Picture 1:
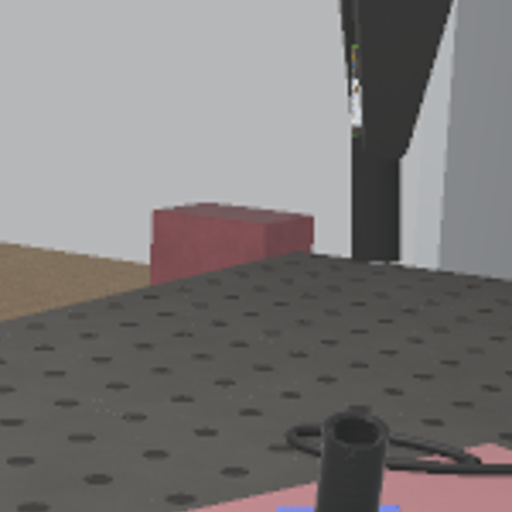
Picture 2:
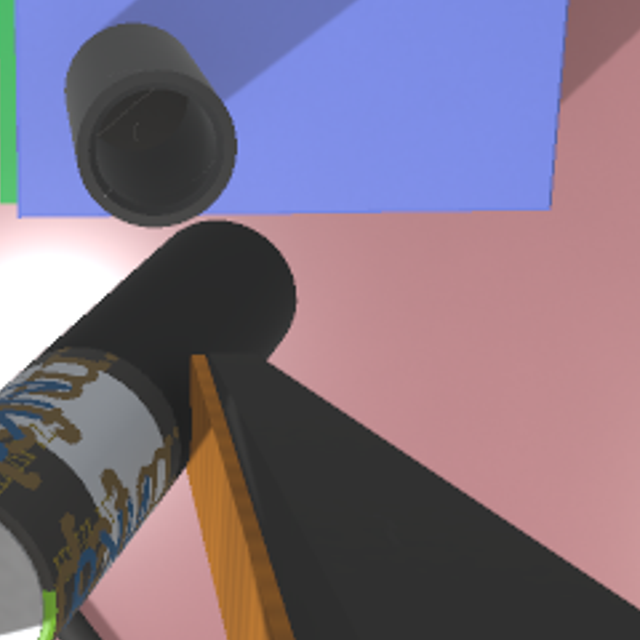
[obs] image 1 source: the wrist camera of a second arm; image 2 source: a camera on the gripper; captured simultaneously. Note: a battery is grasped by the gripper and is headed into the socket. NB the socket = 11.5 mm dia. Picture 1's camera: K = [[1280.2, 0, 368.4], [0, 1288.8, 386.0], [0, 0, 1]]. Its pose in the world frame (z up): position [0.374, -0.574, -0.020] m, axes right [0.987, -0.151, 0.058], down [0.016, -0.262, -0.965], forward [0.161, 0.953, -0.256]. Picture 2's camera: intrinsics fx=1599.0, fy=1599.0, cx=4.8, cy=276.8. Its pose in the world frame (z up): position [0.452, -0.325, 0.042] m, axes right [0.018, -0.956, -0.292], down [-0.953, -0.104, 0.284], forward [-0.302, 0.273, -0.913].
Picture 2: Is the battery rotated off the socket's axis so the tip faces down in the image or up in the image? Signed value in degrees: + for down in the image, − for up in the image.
-2

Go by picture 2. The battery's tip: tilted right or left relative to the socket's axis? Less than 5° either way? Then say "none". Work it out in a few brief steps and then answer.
Tip at (223, 290)
30 mm back along its center line: (62, 466)
If it were straight, that would be at (299, 465)
The difference has a component of 231.6 px left
At about 19.08 px/mm, that's 231.6 / 19.08 = 12.1 mm
Its rear end leans asin(12.1 / 30) = 24° that way, so its tip points right
Answer: right
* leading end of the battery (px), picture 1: (375, 262)
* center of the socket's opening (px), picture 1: (356, 429)
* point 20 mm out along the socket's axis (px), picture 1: (366, 353)
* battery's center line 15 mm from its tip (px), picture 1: (376, 190)
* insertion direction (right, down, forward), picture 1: [-0.11, 0.85, 0.52]
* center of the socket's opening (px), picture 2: (156, 150)
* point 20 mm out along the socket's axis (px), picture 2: (178, 202)
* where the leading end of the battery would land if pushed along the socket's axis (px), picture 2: (165, 155)
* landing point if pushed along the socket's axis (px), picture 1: (355, 431)

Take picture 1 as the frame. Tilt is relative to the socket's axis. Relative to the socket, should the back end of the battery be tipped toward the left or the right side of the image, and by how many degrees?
Toward the right side, 7 degrees

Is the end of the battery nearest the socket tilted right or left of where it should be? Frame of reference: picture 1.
right
